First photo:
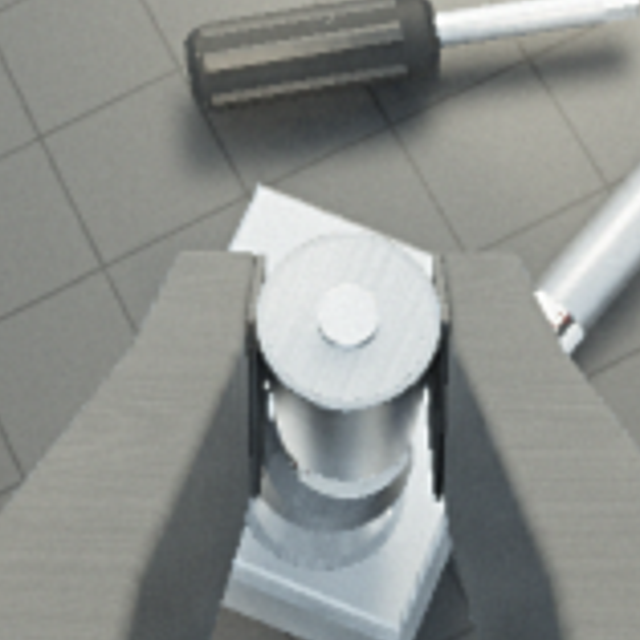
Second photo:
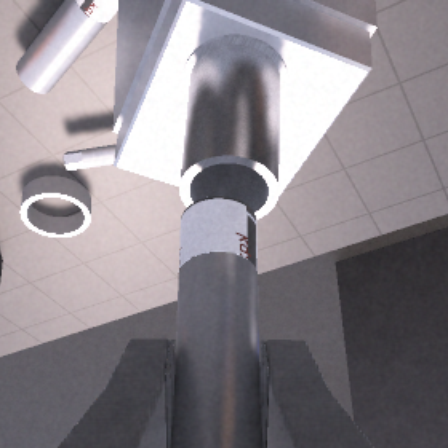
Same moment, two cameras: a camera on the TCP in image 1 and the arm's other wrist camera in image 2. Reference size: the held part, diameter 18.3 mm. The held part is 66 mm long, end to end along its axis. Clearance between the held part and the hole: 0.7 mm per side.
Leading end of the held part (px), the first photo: (347, 434)
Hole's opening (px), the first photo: (329, 449)
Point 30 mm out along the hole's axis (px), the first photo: (337, 410)
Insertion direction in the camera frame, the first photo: [-0.02, 0.24, 0.97]
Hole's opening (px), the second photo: (229, 192)
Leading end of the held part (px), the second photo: (218, 220)
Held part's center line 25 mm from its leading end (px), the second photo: (217, 306)
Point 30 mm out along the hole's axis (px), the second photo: (223, 291)
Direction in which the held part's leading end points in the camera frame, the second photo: [0.02, -0.88, 0.48]
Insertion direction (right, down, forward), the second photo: [0.06, -0.87, 0.48]
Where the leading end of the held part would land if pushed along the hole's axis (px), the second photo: (220, 193)
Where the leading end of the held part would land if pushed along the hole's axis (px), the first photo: (344, 445)
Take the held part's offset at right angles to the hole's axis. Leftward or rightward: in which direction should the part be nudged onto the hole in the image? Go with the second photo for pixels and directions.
Rightward
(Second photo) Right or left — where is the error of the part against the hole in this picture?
Left
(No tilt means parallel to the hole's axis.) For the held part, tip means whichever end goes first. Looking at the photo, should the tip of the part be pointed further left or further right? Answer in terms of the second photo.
It should be pointed further right.
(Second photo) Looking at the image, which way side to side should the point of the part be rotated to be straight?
Right
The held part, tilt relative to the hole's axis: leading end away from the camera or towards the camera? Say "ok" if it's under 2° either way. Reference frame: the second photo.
ok
